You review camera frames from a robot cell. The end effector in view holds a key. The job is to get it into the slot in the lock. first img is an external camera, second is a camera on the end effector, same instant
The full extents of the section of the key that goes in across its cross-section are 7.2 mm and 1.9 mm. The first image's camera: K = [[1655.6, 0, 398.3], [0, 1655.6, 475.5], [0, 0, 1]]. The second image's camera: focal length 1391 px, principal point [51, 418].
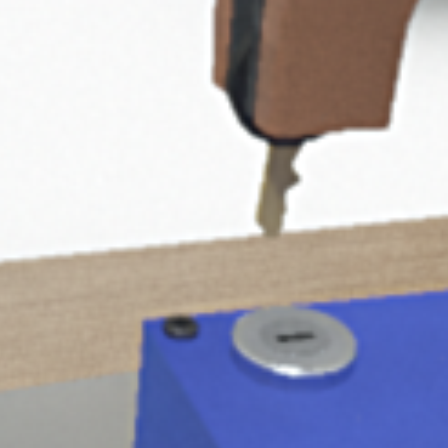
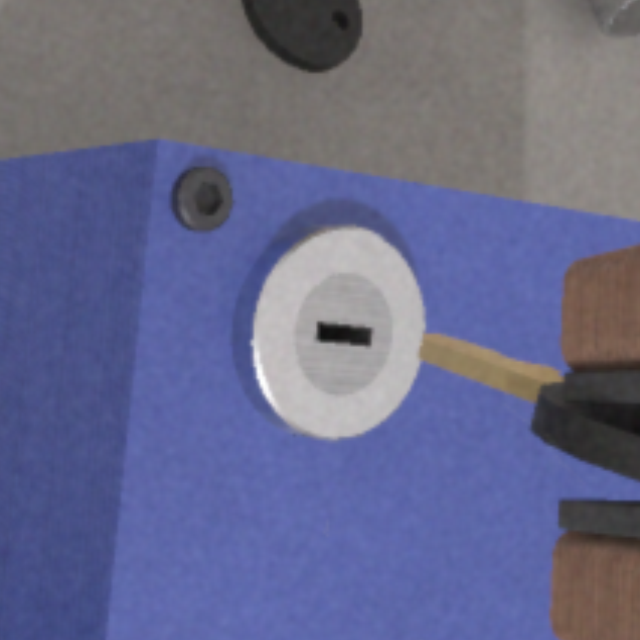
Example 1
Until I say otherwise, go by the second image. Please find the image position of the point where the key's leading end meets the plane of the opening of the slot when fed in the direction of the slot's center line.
[287, 330]
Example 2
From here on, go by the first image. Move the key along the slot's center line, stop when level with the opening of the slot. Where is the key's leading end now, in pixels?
[257, 342]
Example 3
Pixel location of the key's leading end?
[271, 234]
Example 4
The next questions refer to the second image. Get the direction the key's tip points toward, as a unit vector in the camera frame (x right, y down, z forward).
[-0.40, -0.28, 0.87]
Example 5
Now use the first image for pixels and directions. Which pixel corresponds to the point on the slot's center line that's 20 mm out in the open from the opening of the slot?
[308, 241]
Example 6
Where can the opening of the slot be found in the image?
[295, 337]
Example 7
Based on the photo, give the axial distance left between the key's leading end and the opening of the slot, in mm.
22
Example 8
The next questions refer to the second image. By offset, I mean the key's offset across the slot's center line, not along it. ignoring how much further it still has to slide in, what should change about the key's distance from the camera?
make it farther
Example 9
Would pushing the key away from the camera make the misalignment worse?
No
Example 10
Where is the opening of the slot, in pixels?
[344, 334]
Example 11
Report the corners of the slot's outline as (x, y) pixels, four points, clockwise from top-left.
[317, 321], [372, 327], [370, 347], [315, 341]
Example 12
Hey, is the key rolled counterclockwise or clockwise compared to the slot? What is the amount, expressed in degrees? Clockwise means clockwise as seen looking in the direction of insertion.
1° counterclockwise
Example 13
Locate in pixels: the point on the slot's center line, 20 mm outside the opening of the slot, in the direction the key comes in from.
[476, 346]
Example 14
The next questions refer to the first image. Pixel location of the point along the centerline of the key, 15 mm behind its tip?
[284, 164]
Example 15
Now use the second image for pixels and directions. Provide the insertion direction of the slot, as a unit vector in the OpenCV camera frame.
[-0.44, -0.11, 0.89]
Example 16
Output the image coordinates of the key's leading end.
[430, 343]
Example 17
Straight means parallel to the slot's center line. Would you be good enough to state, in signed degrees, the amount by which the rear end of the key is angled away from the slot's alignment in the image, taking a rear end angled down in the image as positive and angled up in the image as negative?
+10°
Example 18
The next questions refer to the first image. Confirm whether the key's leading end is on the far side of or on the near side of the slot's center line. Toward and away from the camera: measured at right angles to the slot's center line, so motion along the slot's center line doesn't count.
near side
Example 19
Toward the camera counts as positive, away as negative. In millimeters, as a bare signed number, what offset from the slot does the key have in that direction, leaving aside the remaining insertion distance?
3
